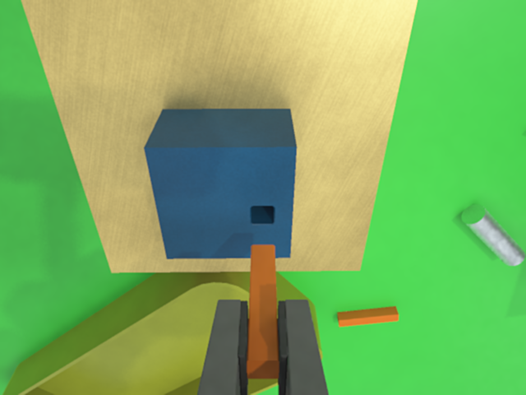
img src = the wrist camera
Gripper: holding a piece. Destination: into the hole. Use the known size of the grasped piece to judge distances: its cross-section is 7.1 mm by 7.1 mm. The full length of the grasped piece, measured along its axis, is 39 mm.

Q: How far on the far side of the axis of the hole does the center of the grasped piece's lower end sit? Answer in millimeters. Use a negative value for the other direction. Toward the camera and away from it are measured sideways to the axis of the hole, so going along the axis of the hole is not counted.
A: 1.6
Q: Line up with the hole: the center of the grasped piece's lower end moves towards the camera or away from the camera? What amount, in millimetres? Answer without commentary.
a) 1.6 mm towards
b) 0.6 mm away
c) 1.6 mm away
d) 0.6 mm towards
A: a
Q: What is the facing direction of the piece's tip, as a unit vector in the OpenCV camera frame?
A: [0.00, -0.55, 0.83]
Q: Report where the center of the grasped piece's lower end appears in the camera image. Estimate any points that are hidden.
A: x=263, y=253
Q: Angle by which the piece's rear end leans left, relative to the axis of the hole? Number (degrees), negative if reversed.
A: 0.6
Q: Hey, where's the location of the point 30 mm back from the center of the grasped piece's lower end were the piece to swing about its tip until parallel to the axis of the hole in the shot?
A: x=264, y=340
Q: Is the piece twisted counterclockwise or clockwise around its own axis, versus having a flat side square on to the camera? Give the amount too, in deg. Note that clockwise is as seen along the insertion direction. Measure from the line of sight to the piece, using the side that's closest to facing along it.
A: 0.0 deg
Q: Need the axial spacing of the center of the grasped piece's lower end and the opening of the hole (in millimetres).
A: 16.6 mm
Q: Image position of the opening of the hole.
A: x=262, y=215
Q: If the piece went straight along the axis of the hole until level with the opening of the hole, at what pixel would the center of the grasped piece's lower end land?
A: x=262, y=219
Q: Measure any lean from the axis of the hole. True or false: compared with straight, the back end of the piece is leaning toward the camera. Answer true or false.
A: true
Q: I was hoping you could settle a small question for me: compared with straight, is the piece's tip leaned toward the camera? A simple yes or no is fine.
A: No
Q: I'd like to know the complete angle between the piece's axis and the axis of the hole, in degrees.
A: 2.7 deg
